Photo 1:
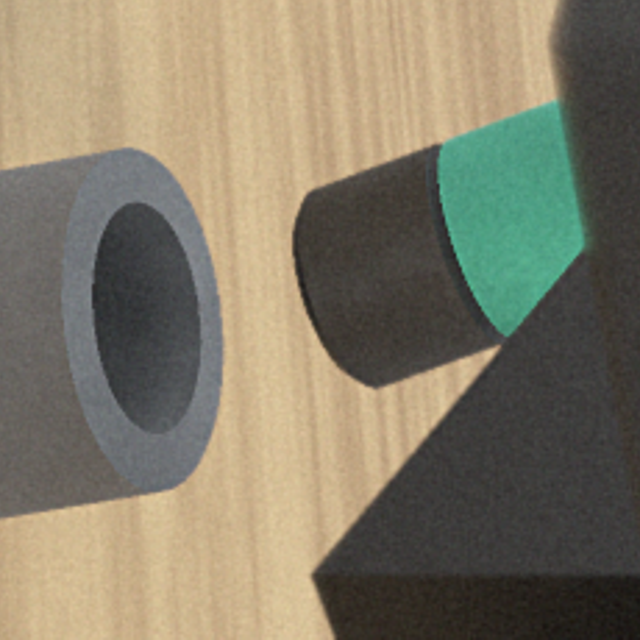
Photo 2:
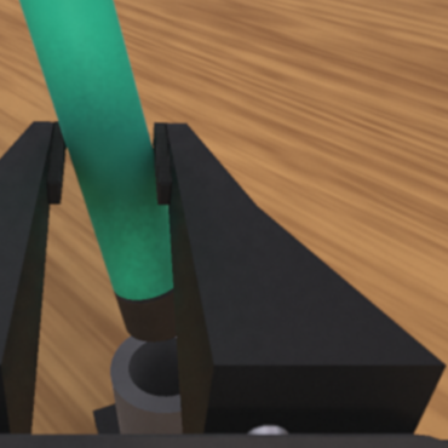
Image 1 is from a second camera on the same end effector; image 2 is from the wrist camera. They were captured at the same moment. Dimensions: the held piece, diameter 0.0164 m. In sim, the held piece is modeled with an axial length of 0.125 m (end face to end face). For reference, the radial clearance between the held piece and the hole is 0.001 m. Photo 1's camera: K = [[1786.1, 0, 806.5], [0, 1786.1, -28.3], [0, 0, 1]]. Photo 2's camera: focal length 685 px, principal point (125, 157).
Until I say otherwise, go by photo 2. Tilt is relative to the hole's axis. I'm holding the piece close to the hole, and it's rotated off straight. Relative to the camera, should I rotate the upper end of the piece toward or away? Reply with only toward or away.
toward

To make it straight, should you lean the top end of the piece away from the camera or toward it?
toward

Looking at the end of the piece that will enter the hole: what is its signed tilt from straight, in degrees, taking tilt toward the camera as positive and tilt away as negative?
6°

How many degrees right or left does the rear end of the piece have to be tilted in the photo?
8° right.

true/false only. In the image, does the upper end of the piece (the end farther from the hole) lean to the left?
true

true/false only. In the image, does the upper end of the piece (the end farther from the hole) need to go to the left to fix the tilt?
false

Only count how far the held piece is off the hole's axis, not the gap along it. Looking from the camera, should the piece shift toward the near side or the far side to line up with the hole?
Far side

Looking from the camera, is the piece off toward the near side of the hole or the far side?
Near side
